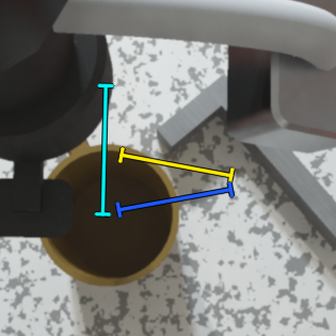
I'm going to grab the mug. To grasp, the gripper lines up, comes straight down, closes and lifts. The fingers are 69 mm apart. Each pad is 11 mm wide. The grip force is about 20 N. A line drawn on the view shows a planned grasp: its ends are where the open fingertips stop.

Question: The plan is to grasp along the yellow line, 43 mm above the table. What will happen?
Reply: A finger hits the mug on the way in.
